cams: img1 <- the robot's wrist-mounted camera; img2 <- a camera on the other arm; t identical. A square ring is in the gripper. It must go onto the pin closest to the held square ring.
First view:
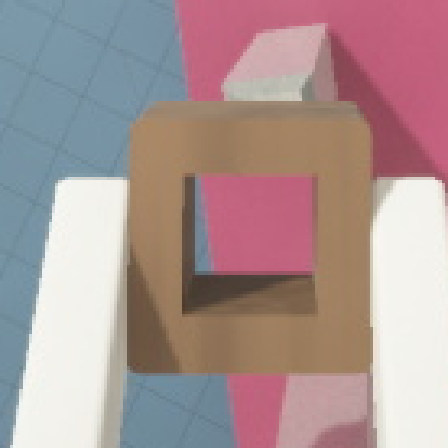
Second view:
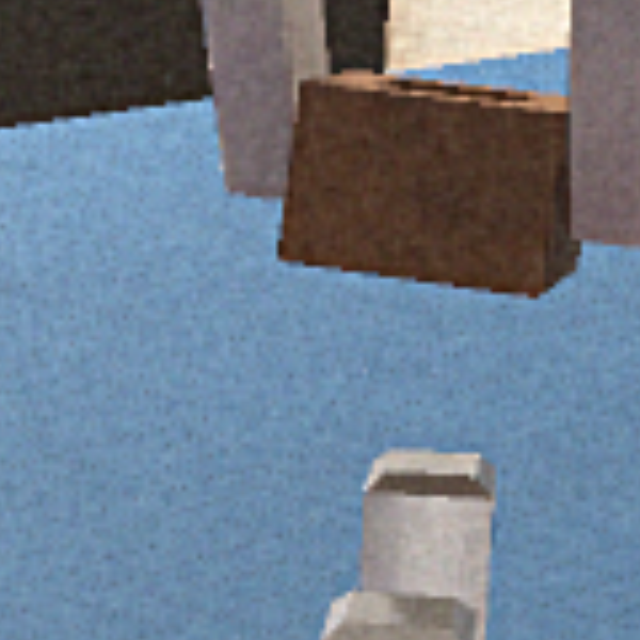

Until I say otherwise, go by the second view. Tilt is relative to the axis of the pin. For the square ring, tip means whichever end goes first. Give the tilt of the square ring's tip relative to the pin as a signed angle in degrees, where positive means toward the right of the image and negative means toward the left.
-4.9°
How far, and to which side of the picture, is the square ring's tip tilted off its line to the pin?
4.9° to the left
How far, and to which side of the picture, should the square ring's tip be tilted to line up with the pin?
4.9° to the right
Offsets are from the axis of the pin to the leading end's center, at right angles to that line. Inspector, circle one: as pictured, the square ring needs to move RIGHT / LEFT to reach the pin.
Right
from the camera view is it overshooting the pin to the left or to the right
to the left
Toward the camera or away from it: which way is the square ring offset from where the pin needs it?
Toward
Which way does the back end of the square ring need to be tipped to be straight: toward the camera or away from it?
The back end needs to be tipped toward the camera.
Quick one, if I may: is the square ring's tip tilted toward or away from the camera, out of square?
Toward
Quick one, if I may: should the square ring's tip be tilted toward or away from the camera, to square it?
Away
